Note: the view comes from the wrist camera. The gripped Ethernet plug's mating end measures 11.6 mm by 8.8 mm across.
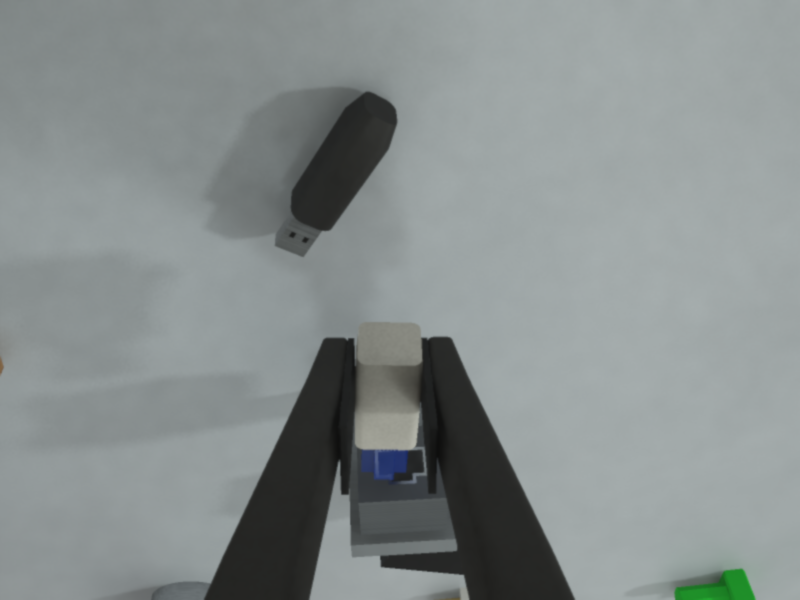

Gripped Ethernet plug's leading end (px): (383, 462)
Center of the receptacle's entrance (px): (401, 462)
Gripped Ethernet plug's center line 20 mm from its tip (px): (386, 415)
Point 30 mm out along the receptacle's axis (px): (400, 395)
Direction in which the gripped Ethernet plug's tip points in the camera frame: [-0.04, 0.72, 0.69]
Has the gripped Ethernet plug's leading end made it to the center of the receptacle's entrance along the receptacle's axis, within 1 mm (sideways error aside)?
No
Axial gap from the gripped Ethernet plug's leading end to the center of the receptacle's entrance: 5 mm
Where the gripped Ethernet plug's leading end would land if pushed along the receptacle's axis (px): (384, 473)
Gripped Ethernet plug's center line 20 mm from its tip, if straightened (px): (382, 417)
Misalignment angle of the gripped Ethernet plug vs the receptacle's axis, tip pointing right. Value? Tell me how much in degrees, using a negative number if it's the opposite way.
-3
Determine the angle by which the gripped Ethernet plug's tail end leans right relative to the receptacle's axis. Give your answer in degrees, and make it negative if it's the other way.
3
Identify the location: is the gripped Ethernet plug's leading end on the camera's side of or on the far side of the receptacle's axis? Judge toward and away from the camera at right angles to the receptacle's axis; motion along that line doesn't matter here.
Camera's side
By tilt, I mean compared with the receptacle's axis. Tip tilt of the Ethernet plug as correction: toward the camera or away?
As correction, the tip should be tilted 2° away from the camera.
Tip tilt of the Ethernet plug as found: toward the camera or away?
As found, the tip is tilted 2° toward the camera.
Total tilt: 3°
